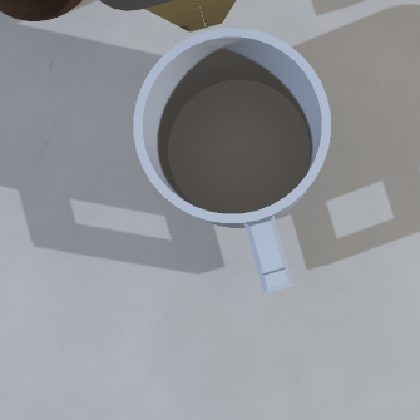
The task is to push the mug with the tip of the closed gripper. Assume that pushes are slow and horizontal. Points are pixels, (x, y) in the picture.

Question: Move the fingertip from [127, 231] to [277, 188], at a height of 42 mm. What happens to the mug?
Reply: It slides, and turns counterclockwise by about 40° (seen from above).
